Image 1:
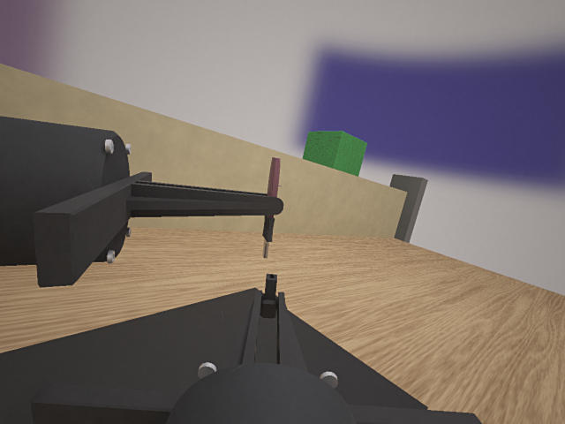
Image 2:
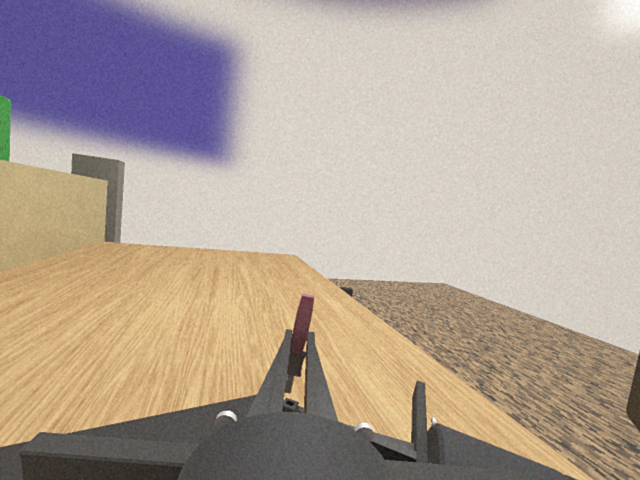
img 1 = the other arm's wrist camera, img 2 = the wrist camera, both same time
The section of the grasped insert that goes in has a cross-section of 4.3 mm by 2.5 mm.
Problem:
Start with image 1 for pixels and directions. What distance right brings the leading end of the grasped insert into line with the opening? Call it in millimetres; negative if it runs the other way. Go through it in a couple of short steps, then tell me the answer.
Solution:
Tip at [264, 256], opening at [271, 276]
Gap along the axis ≈ 11.6 mm
Pushed straight in, it lands at [263, 275]
Its miss has a component of 8.4 px left
Scale that way ≈ 1.7 px/mm
Offset = 8.4 / 1.7 = 4.9 mm
So: 4.9
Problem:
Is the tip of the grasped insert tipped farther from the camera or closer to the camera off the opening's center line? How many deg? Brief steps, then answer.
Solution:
If it were straight, the grasped insert would be seen about 71° from end-on
It's seen about 64° from end-on
Its tail end leans 71 - 64 = 7° closer to the camera, so its tip points farther from the camera
So: 7 degrees farther
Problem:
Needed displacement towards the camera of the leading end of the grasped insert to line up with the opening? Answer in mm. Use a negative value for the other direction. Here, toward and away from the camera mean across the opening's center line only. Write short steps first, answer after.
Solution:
Image 1: tip at [264, 256], opening at [271, 276]
Image 2: tip at [287, 391], opening at [290, 403]
Let g be the gap along the axis, d the offset away from image 1's camera, and s the offset to the right in image 1
s ≈ -5.0 mm
In image 1 it looks 10.6 mm out along the axis: 0.92 g + 0.39 d + 0.01 s = 10.6
In image 2 it looks -1.8 mm across the axis (right is positive): -0.92 d + 0.38 s = -1.8
Solving: g = 11.6 mm, d = -0.1 mm
So: -0.1
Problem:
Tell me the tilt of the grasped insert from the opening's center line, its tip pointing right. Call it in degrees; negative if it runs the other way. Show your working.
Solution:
Tip at [264, 256]
50 mm back along its center line: [274, 170]
If it were straight, that would be at [272, 170]
The difference has a component of 2.3 px right
At about 1.85 px/mm, that's 2.3 / 1.85 = 1.2 mm
Its tail end leans asin(1.2 / 50) = 1° that way, so its tip points left
So: -1
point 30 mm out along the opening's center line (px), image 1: [276, 226]
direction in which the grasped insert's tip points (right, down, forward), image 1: [-0.12, 0.96, 0.26]
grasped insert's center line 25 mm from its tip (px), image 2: [296, 351]
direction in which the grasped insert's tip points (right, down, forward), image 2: [-0.20, 0.95, 0.22]
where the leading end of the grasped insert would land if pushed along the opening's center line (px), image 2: [286, 409]
